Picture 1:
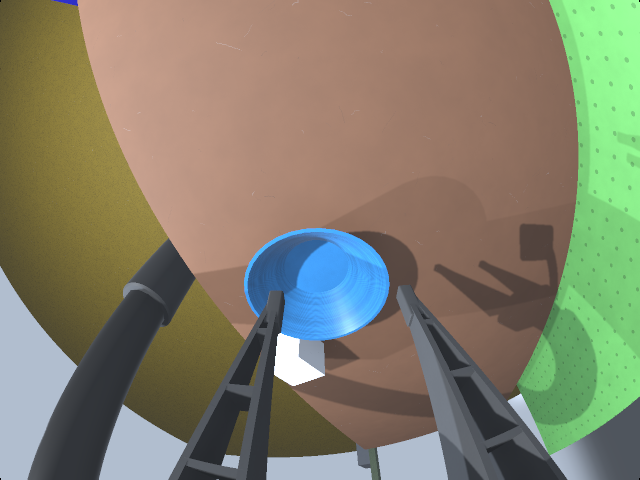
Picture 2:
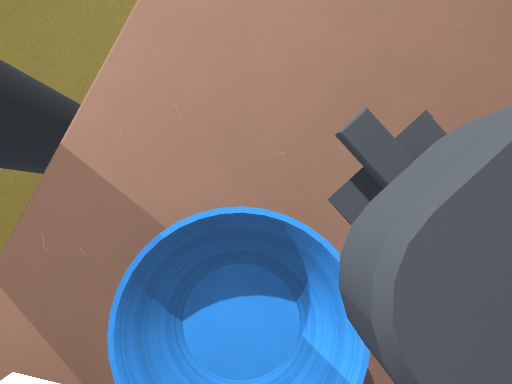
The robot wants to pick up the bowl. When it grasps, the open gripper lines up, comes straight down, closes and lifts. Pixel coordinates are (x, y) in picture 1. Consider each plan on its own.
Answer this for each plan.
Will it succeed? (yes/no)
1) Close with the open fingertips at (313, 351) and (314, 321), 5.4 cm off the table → no
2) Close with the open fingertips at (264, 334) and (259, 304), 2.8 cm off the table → no
